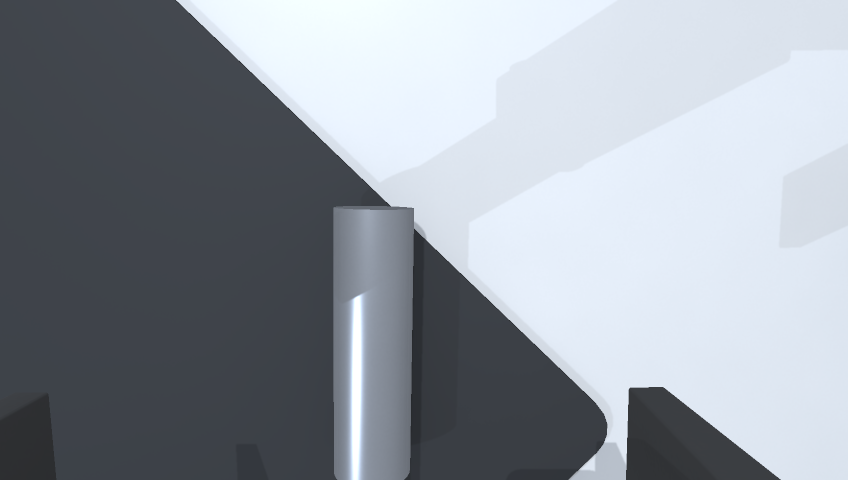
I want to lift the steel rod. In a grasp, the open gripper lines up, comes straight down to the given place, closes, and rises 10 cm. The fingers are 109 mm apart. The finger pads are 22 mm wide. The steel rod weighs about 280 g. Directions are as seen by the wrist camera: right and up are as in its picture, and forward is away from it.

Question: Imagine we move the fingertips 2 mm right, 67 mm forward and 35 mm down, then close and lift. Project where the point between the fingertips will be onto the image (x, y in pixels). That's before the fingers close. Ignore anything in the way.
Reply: [380, 473]

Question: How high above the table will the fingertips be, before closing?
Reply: 10 mm

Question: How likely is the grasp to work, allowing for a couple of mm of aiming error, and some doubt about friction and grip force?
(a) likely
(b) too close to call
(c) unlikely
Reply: a

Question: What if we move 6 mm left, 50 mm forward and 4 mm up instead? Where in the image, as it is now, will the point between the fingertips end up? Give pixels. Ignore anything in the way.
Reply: [345, 364]

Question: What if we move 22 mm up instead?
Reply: [338, 328]

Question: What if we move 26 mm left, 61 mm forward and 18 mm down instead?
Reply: [285, 426]

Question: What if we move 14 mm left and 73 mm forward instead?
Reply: [330, 358]

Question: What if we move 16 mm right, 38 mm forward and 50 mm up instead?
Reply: [421, 197]

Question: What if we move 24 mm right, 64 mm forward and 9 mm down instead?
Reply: [447, 392]

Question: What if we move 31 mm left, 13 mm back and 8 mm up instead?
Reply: [137, 424]
